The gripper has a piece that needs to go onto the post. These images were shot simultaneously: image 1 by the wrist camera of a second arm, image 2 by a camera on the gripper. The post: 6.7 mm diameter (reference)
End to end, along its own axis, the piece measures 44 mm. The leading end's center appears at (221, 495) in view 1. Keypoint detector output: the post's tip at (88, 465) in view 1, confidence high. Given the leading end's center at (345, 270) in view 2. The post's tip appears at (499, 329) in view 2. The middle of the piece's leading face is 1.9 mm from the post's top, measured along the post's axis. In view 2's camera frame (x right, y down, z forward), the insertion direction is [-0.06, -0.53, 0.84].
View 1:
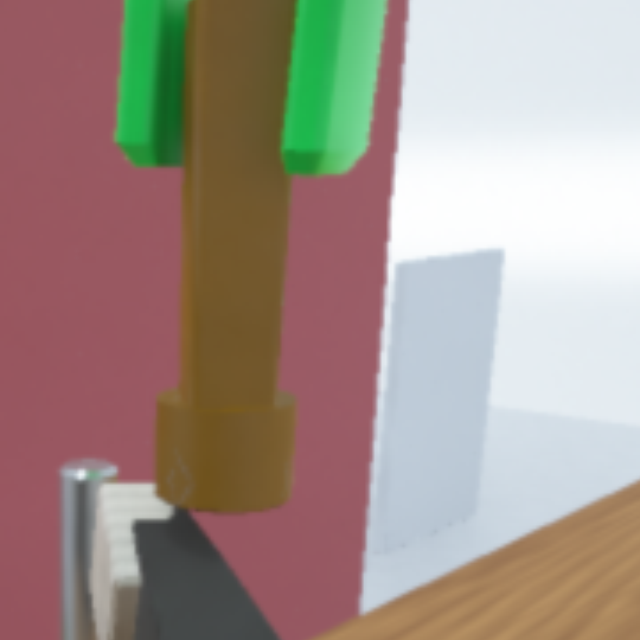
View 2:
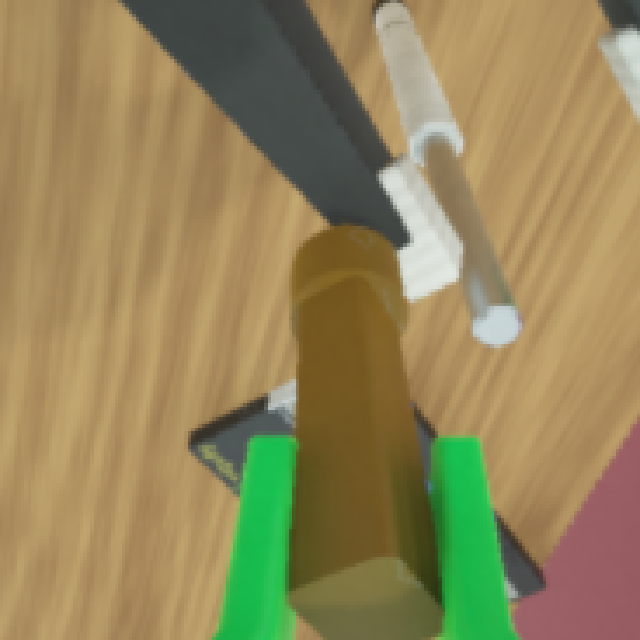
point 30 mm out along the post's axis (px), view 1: (89, 187)
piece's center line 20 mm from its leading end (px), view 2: (354, 384)
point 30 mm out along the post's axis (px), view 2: (564, 520)
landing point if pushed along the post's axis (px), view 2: (345, 262)
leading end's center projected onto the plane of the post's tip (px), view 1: (220, 513)
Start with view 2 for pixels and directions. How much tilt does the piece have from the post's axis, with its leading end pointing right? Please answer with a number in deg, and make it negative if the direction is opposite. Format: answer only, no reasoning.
0
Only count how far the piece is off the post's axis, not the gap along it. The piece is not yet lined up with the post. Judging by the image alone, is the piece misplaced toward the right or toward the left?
Toward the left
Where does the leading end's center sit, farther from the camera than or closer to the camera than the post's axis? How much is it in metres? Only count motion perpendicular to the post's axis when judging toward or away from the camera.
0.0152 m closer
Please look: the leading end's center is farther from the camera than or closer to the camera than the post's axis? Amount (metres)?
0.0152 m closer
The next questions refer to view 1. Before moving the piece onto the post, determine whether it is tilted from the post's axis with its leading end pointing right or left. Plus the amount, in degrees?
0°
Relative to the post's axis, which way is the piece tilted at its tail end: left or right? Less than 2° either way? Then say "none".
none
